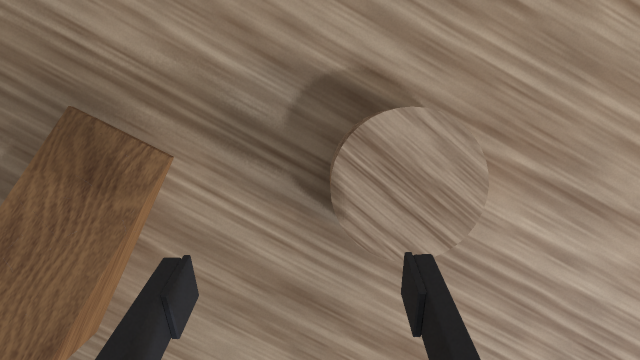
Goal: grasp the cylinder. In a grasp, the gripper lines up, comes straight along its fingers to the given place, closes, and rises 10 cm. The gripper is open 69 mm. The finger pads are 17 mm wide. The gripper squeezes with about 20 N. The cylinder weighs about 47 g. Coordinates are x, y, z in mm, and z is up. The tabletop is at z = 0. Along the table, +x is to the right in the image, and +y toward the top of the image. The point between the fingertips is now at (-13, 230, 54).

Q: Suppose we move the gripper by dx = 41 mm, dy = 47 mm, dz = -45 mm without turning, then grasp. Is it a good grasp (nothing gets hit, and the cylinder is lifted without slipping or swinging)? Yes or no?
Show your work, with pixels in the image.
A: Open fingertips: (319, 129) and (478, 126)
Their height above the table: 9 mm
Way in: clear.
The fingers overlap it by 18 mm from their tips.
Width at the pads: 59 mm
Once gripped, the pads press on it about 25° from head-on.
Weight: about 47 g
Center of mass: (402, 181)
The pads can hold that.
Answer: Yes

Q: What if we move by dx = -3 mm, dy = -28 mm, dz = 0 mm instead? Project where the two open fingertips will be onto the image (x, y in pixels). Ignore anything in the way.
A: (192, 351) and (390, 349)

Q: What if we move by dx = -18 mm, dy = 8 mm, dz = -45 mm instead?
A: (191, 216) and (342, 214)
